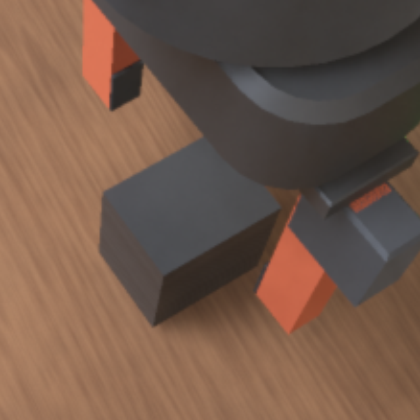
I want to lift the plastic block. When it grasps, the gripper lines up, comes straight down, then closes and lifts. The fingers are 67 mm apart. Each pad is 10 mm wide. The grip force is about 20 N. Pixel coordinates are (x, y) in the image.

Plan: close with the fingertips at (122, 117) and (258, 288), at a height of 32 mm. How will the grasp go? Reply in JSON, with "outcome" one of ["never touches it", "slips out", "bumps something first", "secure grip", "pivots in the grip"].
{"outcome": "secure grip"}
